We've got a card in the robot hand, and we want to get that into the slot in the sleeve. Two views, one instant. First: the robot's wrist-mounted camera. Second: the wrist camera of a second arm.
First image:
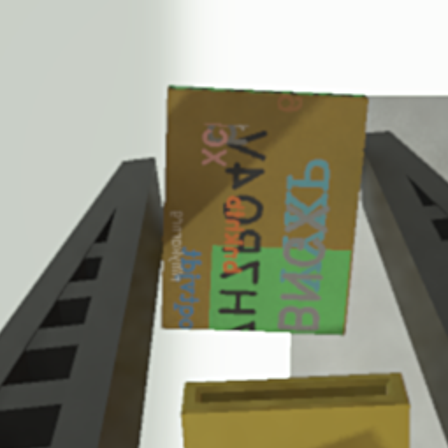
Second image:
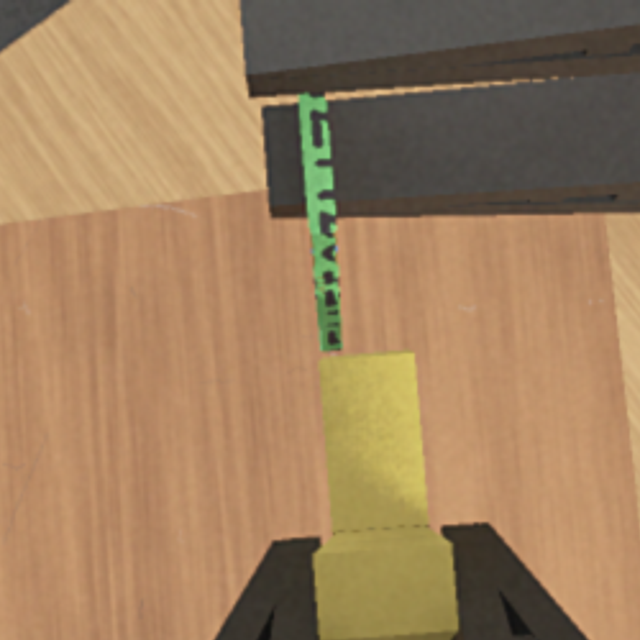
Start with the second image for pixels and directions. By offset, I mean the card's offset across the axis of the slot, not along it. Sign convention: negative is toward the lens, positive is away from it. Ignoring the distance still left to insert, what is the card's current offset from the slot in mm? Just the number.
-4.9

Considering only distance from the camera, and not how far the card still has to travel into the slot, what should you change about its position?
Move it farther from the camera

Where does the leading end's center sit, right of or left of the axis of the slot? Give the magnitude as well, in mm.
2.9 mm left

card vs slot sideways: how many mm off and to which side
2.9 mm, left

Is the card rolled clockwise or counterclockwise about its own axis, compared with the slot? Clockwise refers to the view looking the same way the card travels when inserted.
counterclockwise

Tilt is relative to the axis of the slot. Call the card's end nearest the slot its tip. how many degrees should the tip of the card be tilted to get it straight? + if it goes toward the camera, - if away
-6°

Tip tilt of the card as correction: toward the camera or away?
As correction, the tip should be tilted 6° away from the camera.
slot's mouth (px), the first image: (293, 390)
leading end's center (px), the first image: (252, 329)
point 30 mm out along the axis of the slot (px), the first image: (284, 174)
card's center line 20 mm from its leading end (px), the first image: (261, 185)
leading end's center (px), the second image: (327, 298)
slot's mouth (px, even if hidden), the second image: (369, 398)
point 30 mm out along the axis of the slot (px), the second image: (343, 70)
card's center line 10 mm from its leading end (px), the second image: (318, 189)
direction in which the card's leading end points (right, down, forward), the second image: [0.08, 0.98, -0.20]
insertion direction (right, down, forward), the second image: [0.08, 0.99, -0.09]
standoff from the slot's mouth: 7.7 mm
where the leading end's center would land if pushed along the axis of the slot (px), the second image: (334, 386)
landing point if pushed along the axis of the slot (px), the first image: (255, 380)

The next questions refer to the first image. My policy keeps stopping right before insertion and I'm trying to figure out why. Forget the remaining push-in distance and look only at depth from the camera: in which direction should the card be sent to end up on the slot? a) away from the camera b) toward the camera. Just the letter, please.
b

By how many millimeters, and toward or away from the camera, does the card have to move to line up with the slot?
2.9 mm toward the camera.
